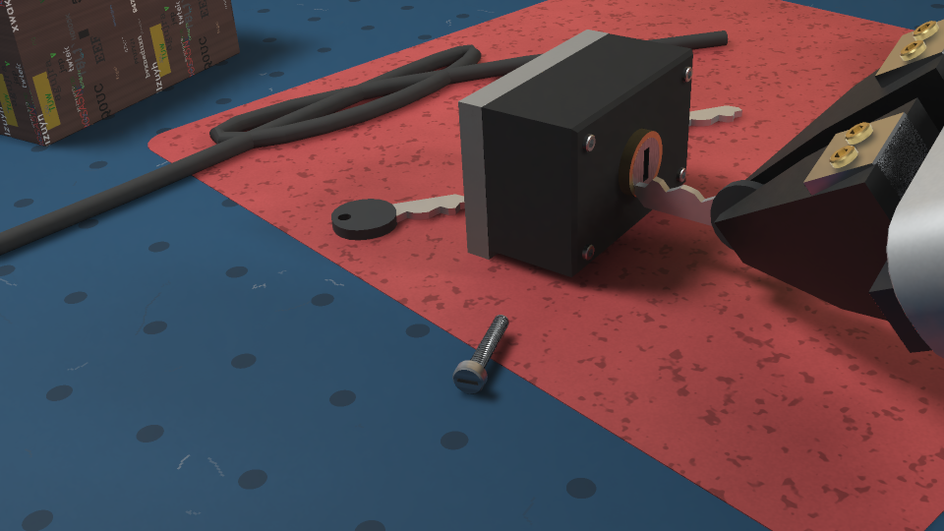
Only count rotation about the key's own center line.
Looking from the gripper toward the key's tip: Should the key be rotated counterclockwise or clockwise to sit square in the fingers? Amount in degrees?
Counterclockwise, 14°
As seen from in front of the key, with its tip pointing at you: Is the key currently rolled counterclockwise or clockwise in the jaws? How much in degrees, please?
Counterclockwise, 14°
